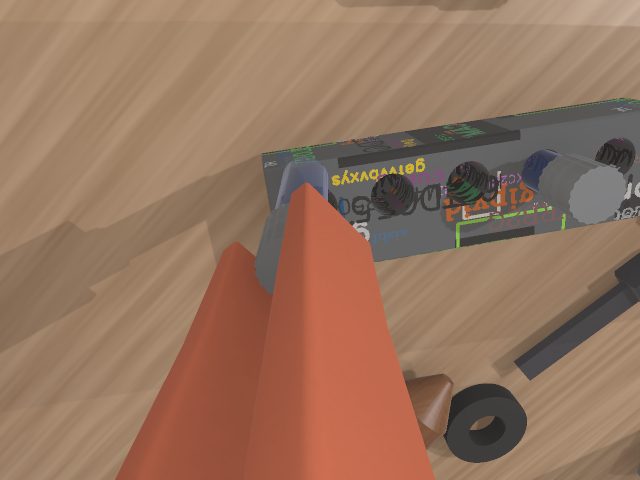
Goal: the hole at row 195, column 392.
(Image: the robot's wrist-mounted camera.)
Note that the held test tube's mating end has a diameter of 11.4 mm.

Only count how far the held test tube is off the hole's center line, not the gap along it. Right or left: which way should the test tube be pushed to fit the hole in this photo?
It should be pushed to the right.

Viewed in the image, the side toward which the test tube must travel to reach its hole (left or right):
Right

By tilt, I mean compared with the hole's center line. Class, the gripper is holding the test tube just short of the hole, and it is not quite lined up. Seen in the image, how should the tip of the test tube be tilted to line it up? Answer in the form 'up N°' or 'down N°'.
down 8°

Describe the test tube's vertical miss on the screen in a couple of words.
Too far up

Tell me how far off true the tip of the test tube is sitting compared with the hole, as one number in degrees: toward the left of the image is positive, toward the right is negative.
-9°
